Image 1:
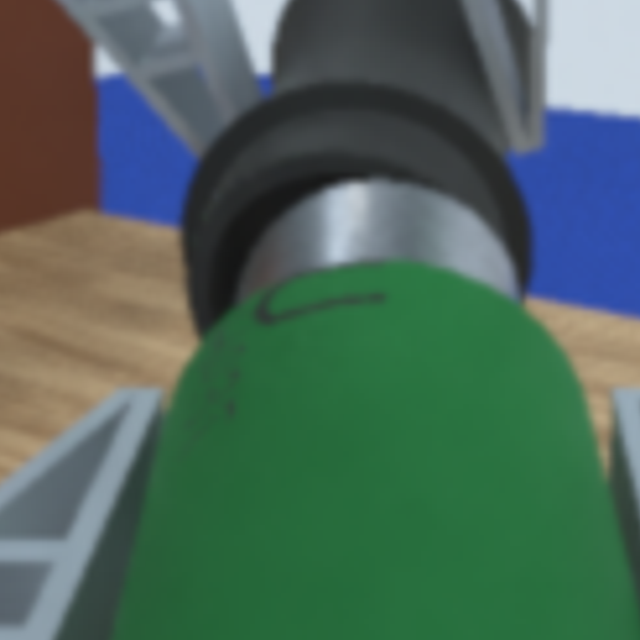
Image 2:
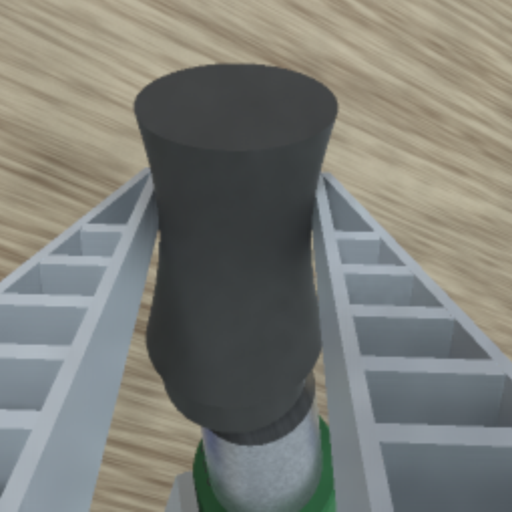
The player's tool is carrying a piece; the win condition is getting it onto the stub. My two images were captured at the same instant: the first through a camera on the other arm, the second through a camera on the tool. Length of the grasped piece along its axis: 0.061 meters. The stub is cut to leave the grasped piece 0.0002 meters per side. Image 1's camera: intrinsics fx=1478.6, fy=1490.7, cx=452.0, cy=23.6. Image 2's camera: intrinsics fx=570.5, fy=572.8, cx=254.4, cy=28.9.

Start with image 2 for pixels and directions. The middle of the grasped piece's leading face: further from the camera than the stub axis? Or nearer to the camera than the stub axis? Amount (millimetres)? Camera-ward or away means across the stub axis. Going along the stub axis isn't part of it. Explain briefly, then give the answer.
Image 2: leading end at x=234, y=363, stub at x=255, y=385
Image 1: leading end at x=342, y=298, stub at x=378, y=311
Let g be the gap along the axis, d the offset away from image 2's camera, and s the offset to the right in image 2
s ≈ -3.7 mm
In image 2 it looks 4.6 mm out along the axis: 0.65 g + 0.76 d + 0.01 s = 4.6
In image 1 it looks 1.3 mm out along the axis: 0.48 g - 0.87 d + 0.13 s = 1.3
Solving: g = 5.8 mm, d = 1.1 mm
=> 1.1 mm further

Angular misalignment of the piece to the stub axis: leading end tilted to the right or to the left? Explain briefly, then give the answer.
Leading end at x=234, y=363
50 mm back along its center line: x=236, y=154
If it were straight, that would be at x=203, y=156
The difference has a component of 32.1 px to the right
At about 5.41 px/mm, that's 32.1 / 5.41 = 5.9 mm
Its back end leans asin(5.9 / 50) = 7° that way, so its leading end points to the left
=> Left
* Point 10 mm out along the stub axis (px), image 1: x=378, y=261
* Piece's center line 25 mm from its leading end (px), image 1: x=372, y=184
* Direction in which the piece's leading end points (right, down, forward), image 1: [-0.07, 0.33, -0.94]
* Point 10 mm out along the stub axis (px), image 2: x=250, y=349
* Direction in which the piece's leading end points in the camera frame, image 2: [-0.02, 0.95, 0.30]
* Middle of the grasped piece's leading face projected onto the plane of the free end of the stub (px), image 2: x=237, y=384
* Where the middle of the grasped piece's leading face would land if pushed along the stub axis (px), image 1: x=340, y=328
